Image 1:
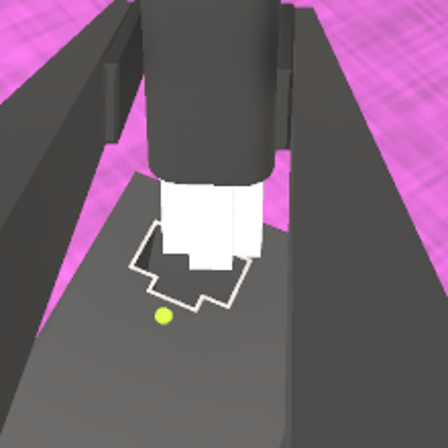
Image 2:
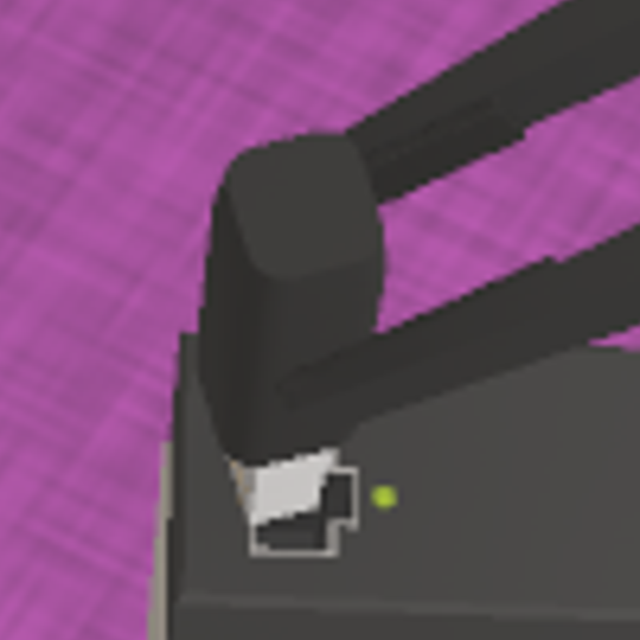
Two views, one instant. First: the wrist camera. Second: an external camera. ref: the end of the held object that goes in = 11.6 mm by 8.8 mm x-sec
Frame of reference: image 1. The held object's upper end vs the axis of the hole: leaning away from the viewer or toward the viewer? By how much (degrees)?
away, 2.0°
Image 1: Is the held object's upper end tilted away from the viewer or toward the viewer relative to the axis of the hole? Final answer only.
away
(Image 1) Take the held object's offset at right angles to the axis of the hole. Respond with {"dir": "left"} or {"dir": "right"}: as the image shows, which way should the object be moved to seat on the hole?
{"dir": "left"}
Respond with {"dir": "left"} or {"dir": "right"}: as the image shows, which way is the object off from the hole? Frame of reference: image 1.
{"dir": "right"}
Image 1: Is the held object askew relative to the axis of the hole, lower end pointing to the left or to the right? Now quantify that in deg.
right, 9.3°
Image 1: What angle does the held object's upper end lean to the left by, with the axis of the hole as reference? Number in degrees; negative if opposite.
9.3
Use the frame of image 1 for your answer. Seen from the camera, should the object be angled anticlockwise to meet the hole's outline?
No
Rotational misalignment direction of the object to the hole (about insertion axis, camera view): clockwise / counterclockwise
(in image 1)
counterclockwise
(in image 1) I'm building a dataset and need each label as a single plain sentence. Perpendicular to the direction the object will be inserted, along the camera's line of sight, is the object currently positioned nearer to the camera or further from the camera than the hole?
It is positioned further from the camera.
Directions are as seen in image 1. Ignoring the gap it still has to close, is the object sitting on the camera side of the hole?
No
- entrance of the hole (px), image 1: (191, 263)
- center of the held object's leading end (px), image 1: (213, 235)
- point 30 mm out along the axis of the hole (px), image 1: (230, 92)
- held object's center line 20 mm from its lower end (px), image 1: (213, 114)
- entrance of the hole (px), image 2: (292, 495)
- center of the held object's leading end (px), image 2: (265, 462)
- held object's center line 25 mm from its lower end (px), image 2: (283, 341)
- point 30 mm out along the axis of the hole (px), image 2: (316, 303)
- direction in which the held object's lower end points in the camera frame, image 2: [0.00, 0.29, 0.96]
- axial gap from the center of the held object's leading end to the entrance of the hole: 3.2 mm
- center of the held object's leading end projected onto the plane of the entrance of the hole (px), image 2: (263, 482)
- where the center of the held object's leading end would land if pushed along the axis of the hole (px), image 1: (209, 251)
